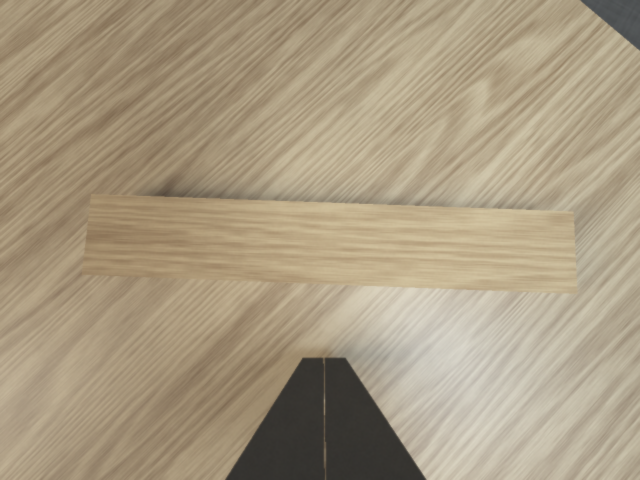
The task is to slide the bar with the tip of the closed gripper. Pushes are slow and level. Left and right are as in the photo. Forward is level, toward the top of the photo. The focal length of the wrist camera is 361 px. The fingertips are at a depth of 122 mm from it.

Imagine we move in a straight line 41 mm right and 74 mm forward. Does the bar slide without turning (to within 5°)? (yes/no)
no
